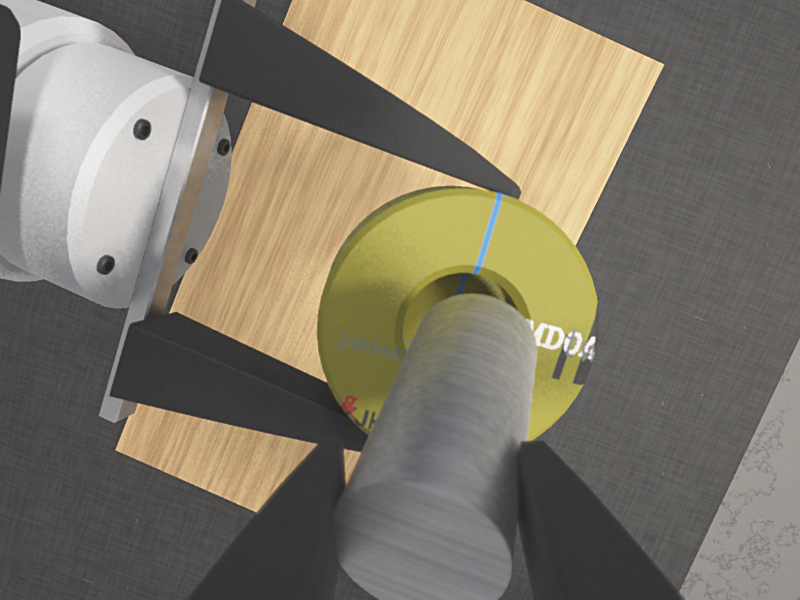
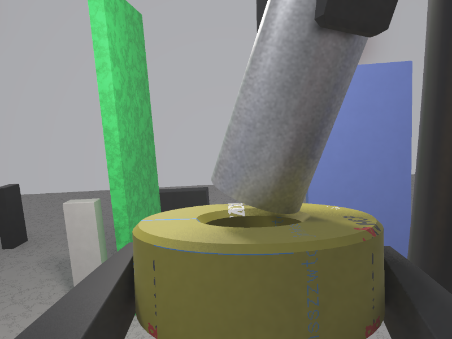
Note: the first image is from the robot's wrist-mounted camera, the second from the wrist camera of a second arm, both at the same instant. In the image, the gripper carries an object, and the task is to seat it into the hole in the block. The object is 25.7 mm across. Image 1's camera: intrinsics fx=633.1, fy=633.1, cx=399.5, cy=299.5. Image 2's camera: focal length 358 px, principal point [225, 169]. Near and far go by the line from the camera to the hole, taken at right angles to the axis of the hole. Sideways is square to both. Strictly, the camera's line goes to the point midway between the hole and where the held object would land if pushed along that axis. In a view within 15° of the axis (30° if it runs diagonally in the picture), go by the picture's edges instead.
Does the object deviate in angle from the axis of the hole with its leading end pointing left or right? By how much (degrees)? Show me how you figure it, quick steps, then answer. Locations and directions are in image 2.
Leading end at [255, 191]
30 mm back along its center line: [293, 85]
If it were straight, that would be at [252, 82]
The difference has a component of 39.8 px right
At about 3.82 px/mm, that's 39.8 / 3.82 = 10.4 mm
Its tail end leans asin(10.4 / 30) = 20° that way, so its leading end points left
=> left, 20 degrees
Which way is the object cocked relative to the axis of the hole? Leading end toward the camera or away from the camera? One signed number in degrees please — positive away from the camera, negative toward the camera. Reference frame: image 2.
12
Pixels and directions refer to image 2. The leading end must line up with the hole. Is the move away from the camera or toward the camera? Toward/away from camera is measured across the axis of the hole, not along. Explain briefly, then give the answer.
Image 2: leading end at [255, 191], hole at [253, 216]
Image 1: leading end at [475, 347], hole at [463, 333]
Let g be the gap along the axis, d the offset away from image 2's camera, and s the offset to the right in image 2
s ≈ 0.9 mm
In image 2 it looks 6.7 mm out along the axis: 0.99 g + 0.16 d = 6.7
In image 1 it looks 4.0 mm out along the axis: 0.3 g + 0.73 d + 0.61 s = 4.0
Solving: g = 6.4 mm, d = 2.1 mm
=> toward
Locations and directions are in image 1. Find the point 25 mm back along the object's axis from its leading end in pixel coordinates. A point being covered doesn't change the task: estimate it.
[455, 420]
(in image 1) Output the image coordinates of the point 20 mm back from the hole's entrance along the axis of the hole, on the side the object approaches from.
[479, 360]
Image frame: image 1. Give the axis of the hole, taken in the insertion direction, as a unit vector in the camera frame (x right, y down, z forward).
[-0.06, -0.21, 0.98]
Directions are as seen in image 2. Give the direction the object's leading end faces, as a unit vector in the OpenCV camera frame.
[-0.30, 0.92, 0.25]
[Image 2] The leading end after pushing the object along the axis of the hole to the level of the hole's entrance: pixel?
[256, 215]
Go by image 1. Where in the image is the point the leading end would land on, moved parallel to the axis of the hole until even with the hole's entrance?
[470, 339]
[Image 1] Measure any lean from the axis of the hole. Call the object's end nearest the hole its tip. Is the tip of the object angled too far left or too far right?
Too far right
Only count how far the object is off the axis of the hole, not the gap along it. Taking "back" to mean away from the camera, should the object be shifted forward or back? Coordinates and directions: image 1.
forward
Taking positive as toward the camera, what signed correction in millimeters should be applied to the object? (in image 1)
+2.2 mm
